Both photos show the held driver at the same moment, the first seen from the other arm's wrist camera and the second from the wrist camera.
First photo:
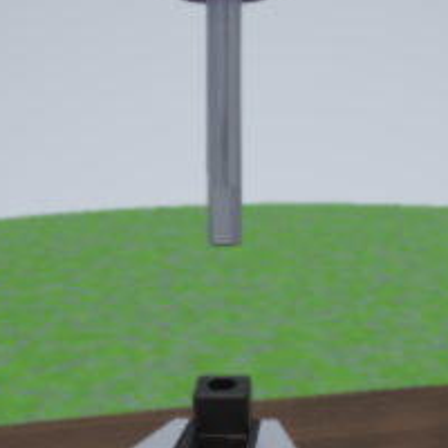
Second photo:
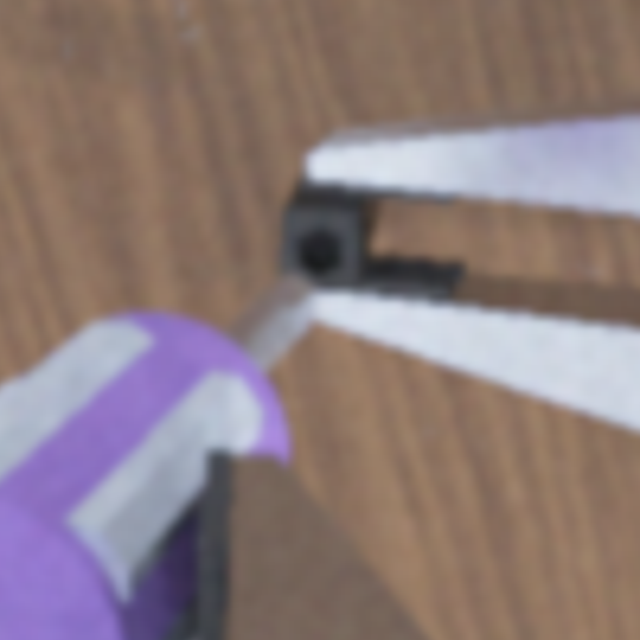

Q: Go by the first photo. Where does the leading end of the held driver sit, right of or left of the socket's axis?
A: right

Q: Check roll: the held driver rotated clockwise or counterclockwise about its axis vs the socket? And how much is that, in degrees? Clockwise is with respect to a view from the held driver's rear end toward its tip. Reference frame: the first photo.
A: Hard to tell from this view: probably between 25.0° clockwise and 5.0° counterclockwise. I'd look again from closer, or from another side.

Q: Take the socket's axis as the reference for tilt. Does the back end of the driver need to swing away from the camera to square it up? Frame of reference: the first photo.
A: No
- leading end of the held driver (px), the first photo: [224, 244]
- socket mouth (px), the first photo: [222, 384]
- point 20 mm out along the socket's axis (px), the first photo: [217, 279]
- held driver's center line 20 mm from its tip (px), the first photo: [223, 128]
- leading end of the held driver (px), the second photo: [292, 299]
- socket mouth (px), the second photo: [319, 252]
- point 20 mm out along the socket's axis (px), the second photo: [302, 297]
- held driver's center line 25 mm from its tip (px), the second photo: [228, 367]
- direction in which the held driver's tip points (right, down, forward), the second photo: [0.27, -0.34, 0.90]
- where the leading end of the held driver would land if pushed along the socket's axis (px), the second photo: [317, 240]
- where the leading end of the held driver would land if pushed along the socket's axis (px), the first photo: [229, 383]
